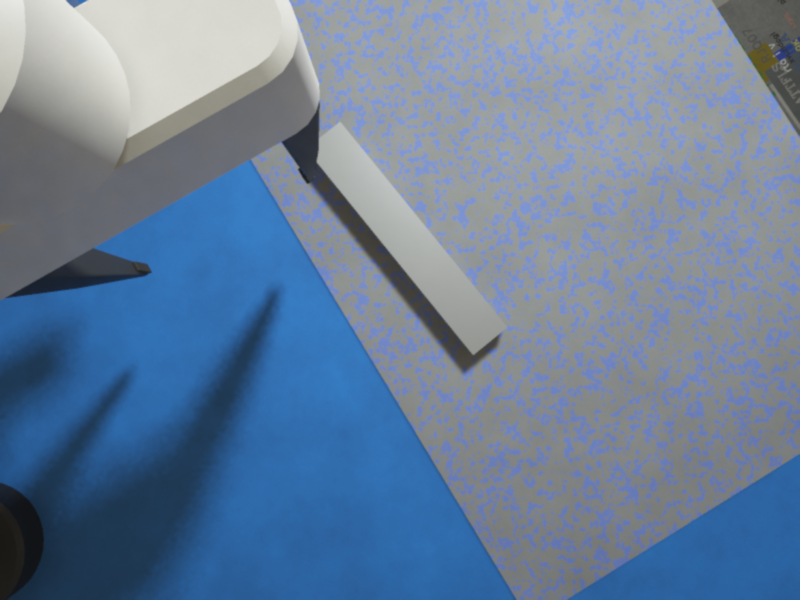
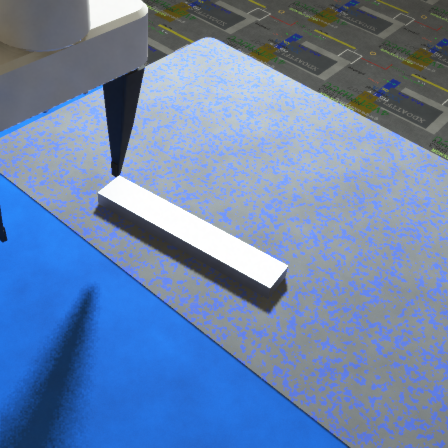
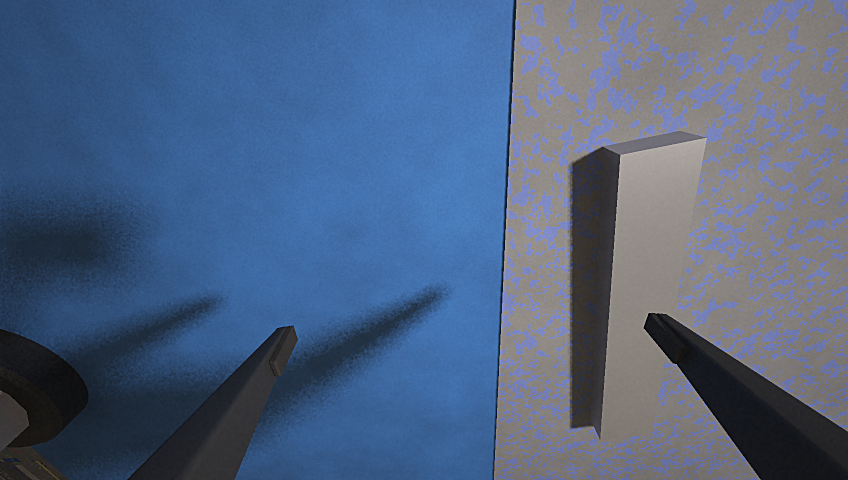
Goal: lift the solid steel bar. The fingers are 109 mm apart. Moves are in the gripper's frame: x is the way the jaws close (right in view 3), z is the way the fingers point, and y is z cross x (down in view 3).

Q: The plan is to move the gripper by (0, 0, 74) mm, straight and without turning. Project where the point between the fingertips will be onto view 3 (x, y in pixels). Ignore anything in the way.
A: (451, 224)

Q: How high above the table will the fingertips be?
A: -8 mm

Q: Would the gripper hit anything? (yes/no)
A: yes

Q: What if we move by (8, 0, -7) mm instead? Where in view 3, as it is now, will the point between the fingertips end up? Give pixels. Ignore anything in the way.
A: (499, 342)

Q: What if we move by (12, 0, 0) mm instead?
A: (505, 324)

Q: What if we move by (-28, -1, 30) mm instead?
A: (387, 274)

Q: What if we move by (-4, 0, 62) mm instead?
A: (444, 235)

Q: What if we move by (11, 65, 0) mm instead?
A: (493, 446)

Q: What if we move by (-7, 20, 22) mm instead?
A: (444, 326)
